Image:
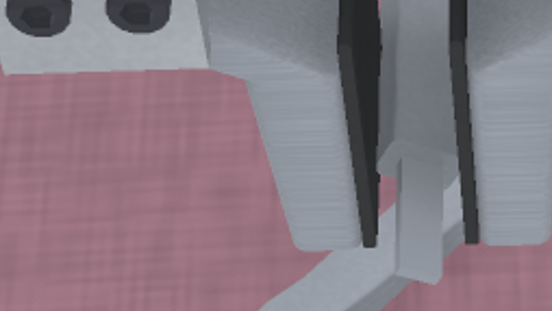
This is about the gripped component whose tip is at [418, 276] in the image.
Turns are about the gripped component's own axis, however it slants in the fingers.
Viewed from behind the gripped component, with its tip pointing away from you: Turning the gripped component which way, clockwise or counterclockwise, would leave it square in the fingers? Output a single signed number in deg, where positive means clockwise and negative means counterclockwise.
+27
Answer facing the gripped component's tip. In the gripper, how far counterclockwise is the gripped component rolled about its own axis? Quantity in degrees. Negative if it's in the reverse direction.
-27
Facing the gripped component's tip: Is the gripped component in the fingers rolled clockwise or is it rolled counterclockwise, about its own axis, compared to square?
Clockwise
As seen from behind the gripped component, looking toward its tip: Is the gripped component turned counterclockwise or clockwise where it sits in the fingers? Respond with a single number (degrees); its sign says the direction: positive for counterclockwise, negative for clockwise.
+27
